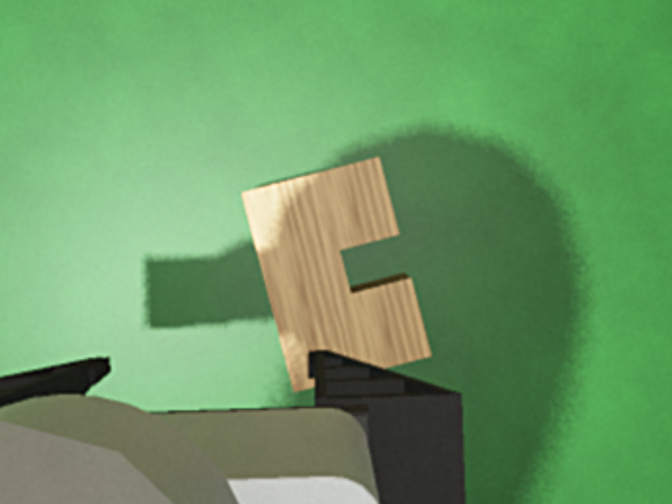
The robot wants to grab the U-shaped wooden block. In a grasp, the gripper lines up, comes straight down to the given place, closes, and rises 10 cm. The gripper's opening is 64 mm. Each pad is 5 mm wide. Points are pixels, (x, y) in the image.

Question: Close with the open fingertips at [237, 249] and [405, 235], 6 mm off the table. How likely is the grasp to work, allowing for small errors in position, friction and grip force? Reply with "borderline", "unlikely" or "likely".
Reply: likely
